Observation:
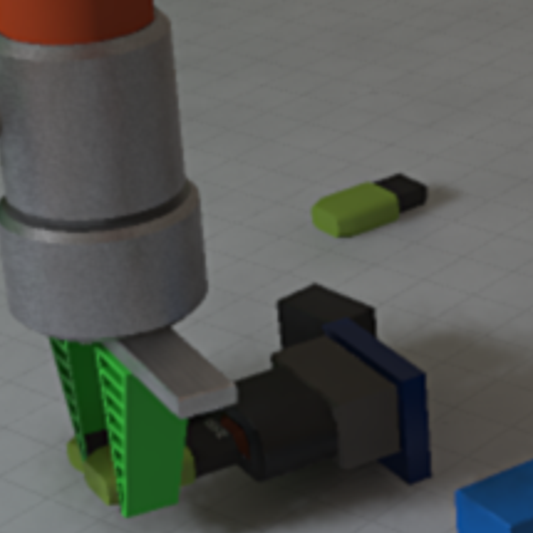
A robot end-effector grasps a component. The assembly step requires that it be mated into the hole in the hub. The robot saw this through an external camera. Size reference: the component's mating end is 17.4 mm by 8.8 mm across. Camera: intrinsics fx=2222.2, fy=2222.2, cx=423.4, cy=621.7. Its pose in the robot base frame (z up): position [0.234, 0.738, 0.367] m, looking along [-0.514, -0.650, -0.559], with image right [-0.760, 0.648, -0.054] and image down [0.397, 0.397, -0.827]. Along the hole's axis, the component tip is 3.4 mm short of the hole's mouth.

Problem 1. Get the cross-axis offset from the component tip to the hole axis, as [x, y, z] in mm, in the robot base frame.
[0.0, 0.0, 0.2]

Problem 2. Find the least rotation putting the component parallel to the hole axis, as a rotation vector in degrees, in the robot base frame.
[0, 0, 0]

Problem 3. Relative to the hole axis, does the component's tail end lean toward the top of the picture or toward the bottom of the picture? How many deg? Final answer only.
0 degrees

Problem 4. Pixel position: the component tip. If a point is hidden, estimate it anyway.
(224, 439)

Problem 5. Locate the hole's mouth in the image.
(234, 435)

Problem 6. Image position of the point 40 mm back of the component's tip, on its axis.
(104, 479)

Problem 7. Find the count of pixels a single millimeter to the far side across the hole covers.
1.2

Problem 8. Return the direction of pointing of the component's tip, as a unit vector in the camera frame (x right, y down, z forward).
[0.85, -0.33, 0.41]

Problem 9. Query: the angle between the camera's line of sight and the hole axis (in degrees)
69 degrees

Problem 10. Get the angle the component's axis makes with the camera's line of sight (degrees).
69 degrees

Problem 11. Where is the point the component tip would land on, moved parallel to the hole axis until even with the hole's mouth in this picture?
(234, 435)
